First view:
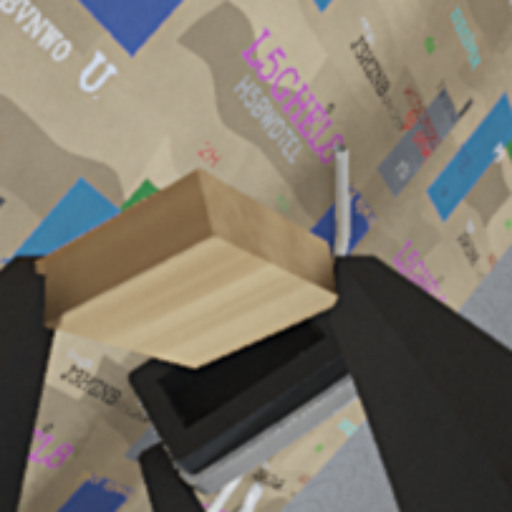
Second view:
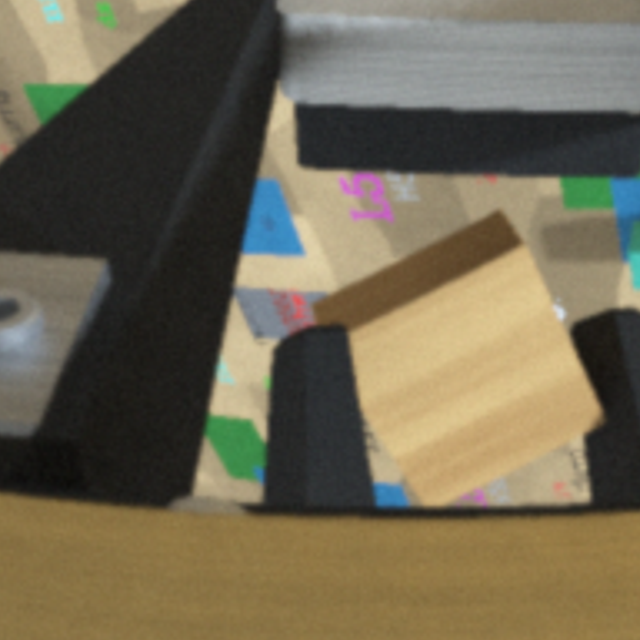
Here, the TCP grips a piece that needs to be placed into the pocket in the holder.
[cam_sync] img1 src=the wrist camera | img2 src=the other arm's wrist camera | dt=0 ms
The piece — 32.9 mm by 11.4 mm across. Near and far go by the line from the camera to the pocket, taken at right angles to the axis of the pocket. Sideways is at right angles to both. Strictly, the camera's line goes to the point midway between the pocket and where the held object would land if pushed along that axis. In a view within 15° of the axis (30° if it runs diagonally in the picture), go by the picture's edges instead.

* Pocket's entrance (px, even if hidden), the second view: (471,127)
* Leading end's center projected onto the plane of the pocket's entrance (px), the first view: (283,355)
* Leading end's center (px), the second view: (414,275)
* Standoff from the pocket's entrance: 23.6 mm
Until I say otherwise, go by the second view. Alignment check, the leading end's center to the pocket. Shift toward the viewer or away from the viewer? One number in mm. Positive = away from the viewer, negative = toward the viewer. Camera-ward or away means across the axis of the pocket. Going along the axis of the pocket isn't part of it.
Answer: 4.3
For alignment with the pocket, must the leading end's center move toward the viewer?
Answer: No
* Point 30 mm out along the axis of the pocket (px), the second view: (468,289)
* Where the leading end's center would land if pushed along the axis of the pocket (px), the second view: (413,143)
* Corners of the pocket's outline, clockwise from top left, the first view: (156,380), (292,290), (326,336), (185,429)
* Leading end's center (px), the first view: (260,307)
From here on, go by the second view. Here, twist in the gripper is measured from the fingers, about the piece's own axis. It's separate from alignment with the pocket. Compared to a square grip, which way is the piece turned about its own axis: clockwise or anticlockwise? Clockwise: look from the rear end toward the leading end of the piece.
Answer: Anticlockwise
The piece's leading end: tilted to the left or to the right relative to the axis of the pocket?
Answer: Left
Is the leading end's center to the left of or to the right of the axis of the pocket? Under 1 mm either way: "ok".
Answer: Left
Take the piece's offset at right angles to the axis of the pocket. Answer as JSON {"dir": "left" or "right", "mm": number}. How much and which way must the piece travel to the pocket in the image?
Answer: {"dir": "right", "mm": 8.1}
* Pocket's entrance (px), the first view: (240,359)
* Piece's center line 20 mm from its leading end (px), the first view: (199,283)
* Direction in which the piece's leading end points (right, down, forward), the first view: [0.62, 0.29, 0.73]
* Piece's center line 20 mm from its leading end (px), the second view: (462,364)
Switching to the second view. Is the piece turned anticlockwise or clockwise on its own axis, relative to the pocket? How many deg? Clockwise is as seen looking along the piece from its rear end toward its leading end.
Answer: 19.9 degrees clockwise
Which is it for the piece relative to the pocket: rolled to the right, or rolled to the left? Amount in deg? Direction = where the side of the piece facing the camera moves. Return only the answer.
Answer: 19.9 degrees right
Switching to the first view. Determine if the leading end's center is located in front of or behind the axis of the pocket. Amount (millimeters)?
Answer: 4.0 mm in front
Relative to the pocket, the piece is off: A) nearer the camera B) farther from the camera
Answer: A
